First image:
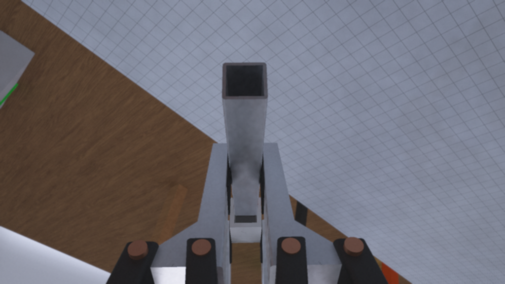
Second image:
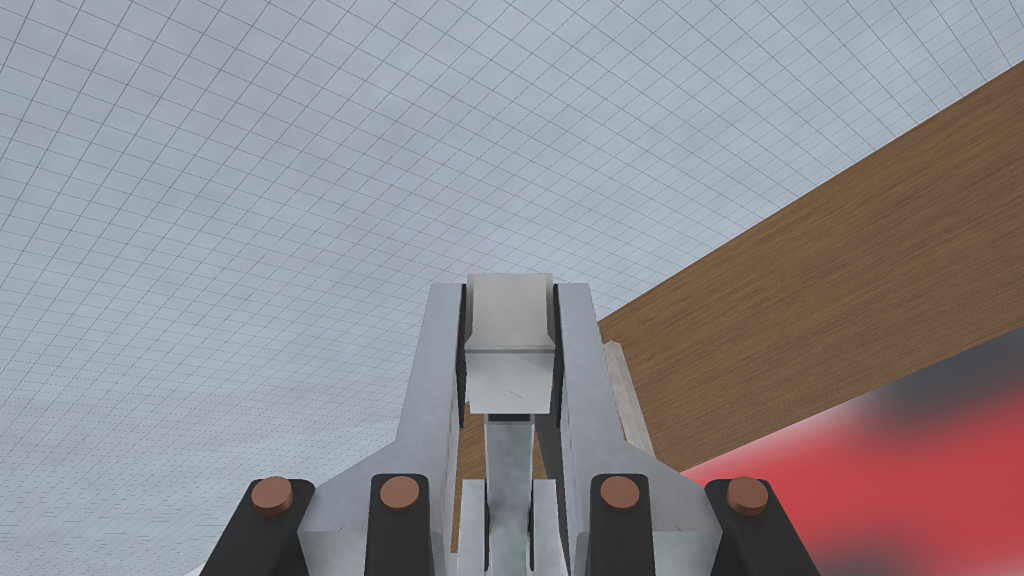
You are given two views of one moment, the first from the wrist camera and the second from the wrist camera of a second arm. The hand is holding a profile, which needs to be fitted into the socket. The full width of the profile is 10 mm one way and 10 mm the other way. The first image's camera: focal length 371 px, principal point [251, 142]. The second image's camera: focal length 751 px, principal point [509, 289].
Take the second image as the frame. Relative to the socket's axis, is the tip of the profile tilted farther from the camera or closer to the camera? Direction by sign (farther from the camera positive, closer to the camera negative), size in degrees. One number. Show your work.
Tip at [509, 403]
50 mm back along its center line: [509, 512]
If it were straight, that would be at [509, 496]
The difference has a component of 16.6 px closer to the camera
At about 3.86 px/mm, that's 16.6 / 3.86 = 4.3 mm
Its rear end leans asin(4.3 / 50) = 5° that way, so its tip points farther from the camera
Answer: 5
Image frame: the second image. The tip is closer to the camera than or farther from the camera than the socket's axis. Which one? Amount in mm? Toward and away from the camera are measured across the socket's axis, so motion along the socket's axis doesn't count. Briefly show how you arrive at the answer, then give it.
The second image: tip at [509, 403], socket at [509, 379]
The first image: tip at [245, 204], socket at [245, 212]
Let g be the gap along the axis, d the offset away from the second image's camera, and s the offset to the right in the second image
s ≈ -0.1 mm
In the second image it looks 4.8 mm out along the axis: 0.5 g - 0.87 d = 4.8
In the first image it looks 3.3 mm out along the axis: 0.36 g + 0.93 d = 3.3
Solving: g = 9.4 mm, d = -0.1 mm
Answer: closer, 0.1 mm
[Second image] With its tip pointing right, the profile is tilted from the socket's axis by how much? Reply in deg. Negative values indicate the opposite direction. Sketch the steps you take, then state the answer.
Tip at [509, 403]
50 mm back along its center line: [509, 512]
If it were straight, that would be at [509, 496]
The difference has a component of 0.3 px left
At about 3.96 px/mm, that's 0.3 / 3.96 = 0.1 mm
Its rear end leans asin(0.1 / 50) = 0° that way
Answer: 0
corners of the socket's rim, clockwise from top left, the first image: [234, 201], [256, 201], [257, 222], [234, 222]
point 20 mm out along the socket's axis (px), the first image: [245, 194]
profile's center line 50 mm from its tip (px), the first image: [245, 157]
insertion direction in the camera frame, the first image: [-0.01, 0.52, 0.85]
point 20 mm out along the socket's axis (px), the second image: [509, 426]
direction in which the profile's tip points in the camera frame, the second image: [0.00, -0.66, -0.75]
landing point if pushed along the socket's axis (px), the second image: [509, 379]
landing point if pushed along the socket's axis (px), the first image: [245, 212]
